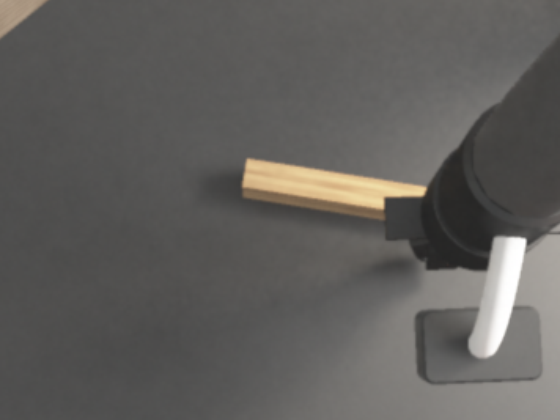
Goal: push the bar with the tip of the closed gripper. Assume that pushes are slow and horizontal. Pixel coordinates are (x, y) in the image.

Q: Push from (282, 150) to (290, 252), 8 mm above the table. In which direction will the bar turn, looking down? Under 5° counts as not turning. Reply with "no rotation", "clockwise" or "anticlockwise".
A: anticlockwise
